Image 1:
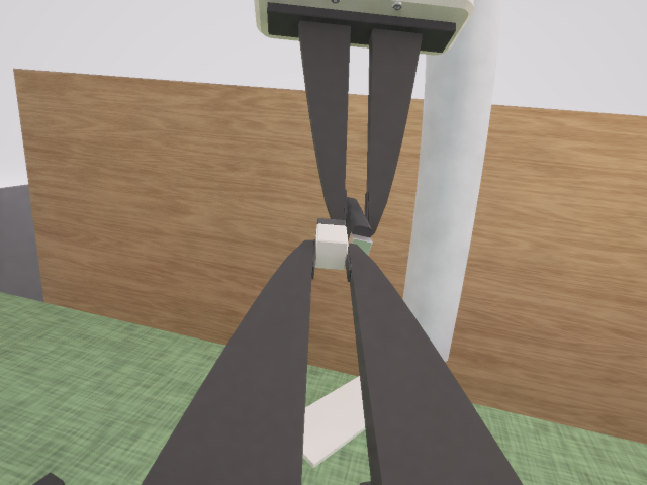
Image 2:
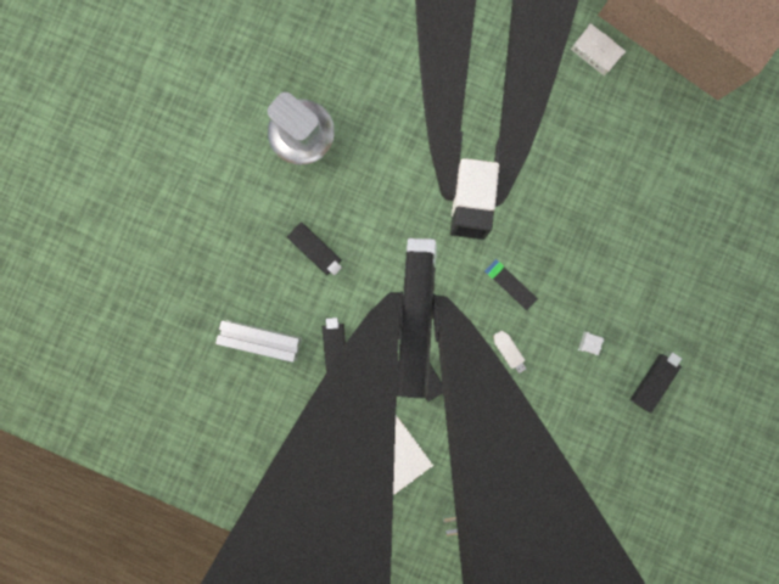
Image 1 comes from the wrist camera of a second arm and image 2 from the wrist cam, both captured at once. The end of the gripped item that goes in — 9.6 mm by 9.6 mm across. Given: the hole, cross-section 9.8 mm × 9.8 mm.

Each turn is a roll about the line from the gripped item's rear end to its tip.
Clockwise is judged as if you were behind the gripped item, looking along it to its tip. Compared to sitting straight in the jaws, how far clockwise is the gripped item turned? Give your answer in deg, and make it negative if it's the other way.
-10
